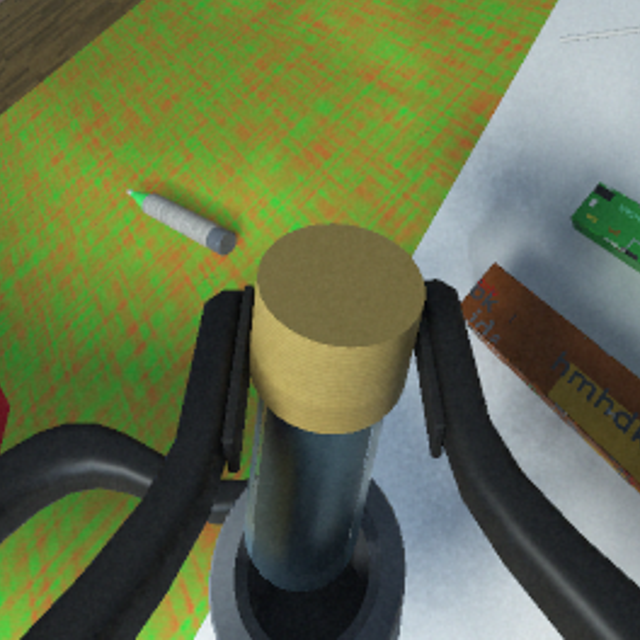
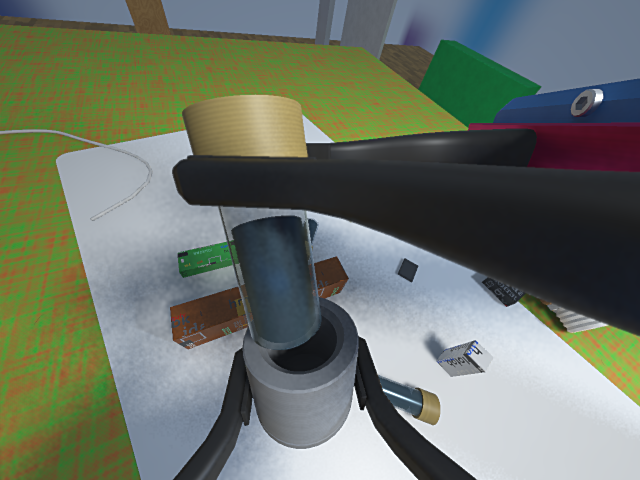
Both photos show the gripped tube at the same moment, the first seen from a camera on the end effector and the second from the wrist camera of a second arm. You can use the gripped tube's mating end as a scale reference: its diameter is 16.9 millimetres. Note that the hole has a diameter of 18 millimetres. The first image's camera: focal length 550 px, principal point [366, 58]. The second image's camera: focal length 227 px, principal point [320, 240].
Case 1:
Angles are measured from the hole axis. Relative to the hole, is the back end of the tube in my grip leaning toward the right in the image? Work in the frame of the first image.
Yes
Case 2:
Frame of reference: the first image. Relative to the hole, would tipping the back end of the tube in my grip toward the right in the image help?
No
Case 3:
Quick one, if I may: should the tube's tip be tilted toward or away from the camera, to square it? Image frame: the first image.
Away
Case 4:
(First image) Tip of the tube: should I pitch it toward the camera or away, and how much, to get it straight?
Away, 7.0°
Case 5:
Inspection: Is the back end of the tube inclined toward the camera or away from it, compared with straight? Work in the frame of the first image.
The back end is inclined 7.0° away from the camera.
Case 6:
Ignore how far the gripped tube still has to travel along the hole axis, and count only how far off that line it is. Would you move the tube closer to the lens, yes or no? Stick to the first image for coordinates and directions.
Yes
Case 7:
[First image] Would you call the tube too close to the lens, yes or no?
No
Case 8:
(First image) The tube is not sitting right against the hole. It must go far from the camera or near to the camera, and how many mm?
Near to the camera, by 3.3 mm.
